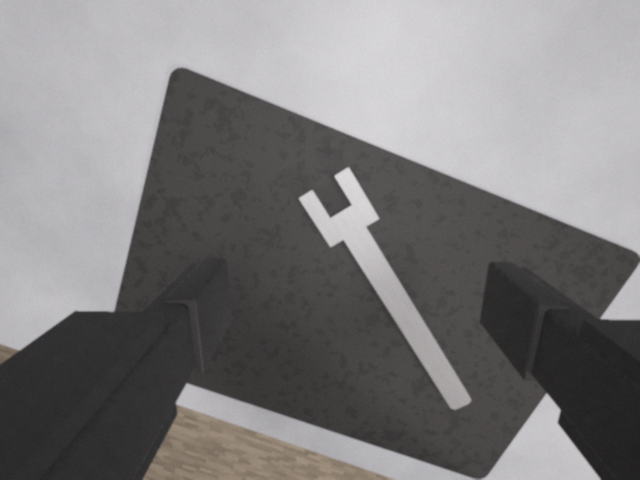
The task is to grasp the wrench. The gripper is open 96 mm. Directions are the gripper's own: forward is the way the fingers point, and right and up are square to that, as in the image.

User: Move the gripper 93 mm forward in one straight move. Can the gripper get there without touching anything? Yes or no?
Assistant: Yes
